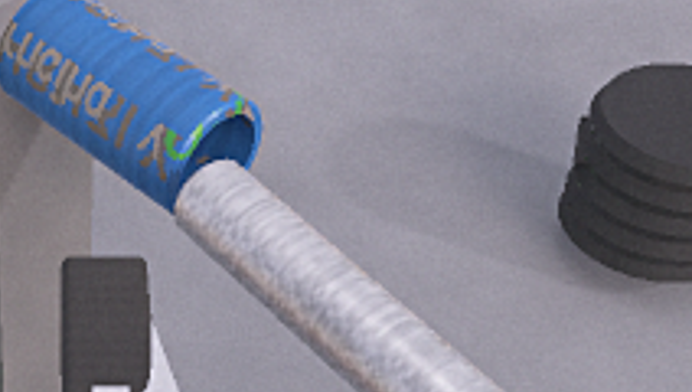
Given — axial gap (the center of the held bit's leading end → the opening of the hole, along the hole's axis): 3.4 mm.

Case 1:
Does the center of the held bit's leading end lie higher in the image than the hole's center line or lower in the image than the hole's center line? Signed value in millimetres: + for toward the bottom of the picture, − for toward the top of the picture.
+3.3
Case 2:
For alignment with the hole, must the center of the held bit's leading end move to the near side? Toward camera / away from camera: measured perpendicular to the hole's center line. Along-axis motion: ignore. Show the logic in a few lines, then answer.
Leading end at (202, 190), hole at (217, 162)
Gap along the axis ≈ 3.4 mm
Pushed straight in, it lands at (179, 174)
Its miss has a component of 24.3 px to the near side
Scale that way ≈ 4.62 px/mm
Offset = 24.3 / 4.62 = 5.3 mm
Final answer: no
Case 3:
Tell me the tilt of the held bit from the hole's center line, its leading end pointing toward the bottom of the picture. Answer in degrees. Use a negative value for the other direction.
-5
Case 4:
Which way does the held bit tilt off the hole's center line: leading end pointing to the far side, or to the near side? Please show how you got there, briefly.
If it were straight, the held bit would be seen about 61° from end-on
It's seen about 57° from end-on
Its back end leans 61 - 57 = 4° to the near side, so its leading end points to the far side
Final answer: far side
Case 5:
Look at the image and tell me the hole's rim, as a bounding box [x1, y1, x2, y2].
[178, 115, 254, 209]
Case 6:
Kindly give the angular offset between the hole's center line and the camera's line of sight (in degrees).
61°
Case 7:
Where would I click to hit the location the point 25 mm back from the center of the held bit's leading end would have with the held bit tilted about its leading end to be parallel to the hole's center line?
(390, 324)
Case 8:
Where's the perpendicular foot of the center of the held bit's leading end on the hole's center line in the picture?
(240, 178)
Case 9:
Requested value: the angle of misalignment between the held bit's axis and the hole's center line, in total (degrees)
7°
